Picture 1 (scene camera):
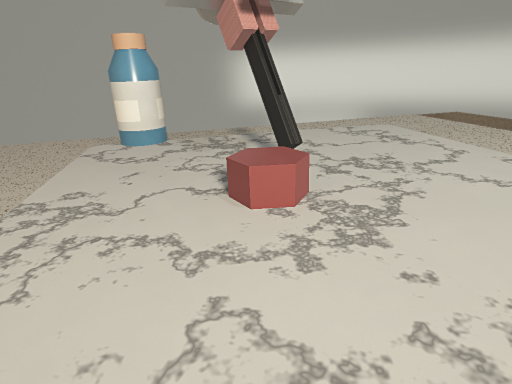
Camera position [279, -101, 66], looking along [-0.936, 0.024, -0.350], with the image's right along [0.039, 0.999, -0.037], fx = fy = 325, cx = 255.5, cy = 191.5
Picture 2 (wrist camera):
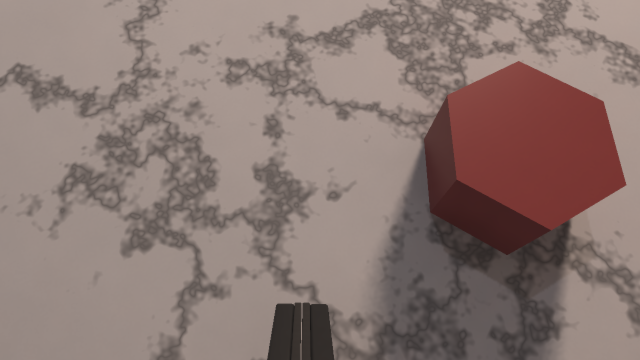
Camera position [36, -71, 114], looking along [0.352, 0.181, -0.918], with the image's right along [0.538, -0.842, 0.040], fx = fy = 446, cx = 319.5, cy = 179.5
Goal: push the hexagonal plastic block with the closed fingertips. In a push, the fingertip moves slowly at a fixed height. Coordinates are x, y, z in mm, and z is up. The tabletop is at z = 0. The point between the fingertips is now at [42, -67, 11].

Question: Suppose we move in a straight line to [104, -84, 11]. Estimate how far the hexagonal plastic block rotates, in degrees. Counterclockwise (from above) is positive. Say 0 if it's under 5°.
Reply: -18

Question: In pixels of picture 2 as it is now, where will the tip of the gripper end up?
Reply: [485, 161]
